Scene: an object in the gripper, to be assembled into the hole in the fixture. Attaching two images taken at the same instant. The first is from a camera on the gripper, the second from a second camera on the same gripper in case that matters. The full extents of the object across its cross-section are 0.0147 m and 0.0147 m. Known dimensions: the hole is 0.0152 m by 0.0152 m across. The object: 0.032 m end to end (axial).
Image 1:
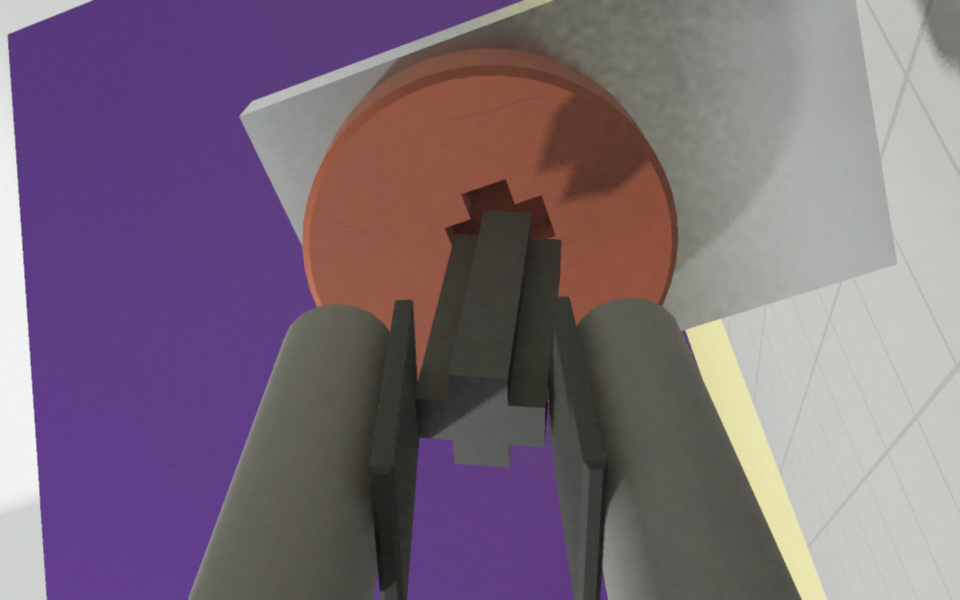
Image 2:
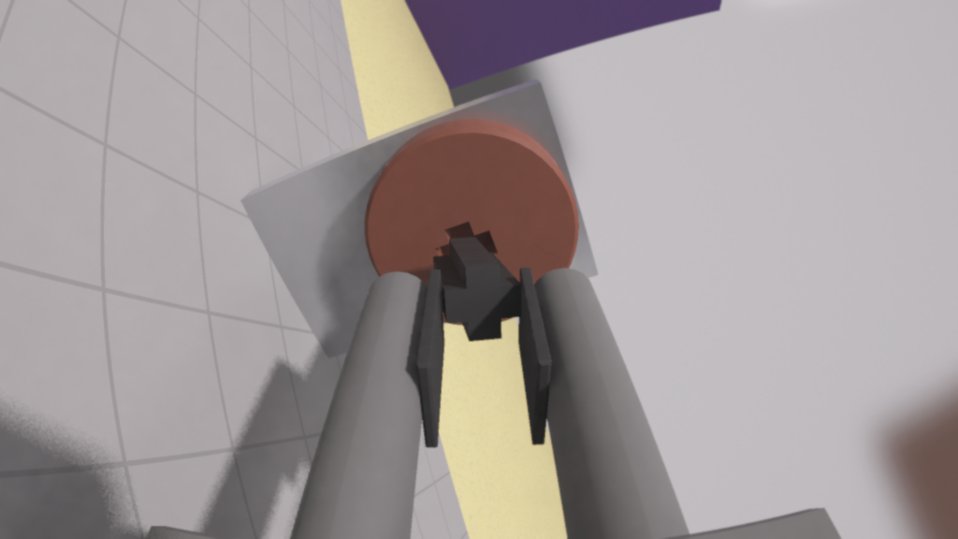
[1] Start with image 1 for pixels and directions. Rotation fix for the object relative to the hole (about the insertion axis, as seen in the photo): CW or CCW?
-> CCW

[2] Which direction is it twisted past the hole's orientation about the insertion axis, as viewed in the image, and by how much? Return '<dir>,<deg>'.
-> clockwise,19

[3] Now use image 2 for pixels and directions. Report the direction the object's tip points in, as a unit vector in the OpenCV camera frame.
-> [-0.16, -0.23, 0.96]

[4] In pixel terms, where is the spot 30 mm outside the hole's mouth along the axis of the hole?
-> (465, 309)

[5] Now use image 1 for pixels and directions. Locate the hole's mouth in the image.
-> (500, 232)

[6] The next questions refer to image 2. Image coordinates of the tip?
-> (463, 266)

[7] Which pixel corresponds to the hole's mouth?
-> (466, 250)

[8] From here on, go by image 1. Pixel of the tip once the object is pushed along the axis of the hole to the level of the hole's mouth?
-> (505, 230)

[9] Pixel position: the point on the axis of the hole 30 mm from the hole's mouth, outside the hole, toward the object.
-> (509, 328)

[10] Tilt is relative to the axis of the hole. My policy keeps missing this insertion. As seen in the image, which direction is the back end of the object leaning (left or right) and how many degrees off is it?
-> Left, 9 degrees

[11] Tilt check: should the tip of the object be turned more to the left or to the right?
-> left

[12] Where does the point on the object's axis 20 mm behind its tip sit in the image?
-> (491, 353)

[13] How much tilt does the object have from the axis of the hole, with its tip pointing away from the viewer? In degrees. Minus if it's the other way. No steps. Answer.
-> -12

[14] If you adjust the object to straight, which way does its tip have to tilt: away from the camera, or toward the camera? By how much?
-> Away from the camera, 12 degrees

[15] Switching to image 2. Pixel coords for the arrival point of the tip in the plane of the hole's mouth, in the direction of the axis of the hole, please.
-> (463, 251)

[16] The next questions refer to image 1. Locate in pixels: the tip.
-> (508, 255)

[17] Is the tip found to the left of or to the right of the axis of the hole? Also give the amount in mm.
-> right, 0.8 mm

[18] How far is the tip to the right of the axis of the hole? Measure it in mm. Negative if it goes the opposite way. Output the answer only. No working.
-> 0.8

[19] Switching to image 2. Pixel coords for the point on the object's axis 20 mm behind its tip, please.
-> (475, 288)
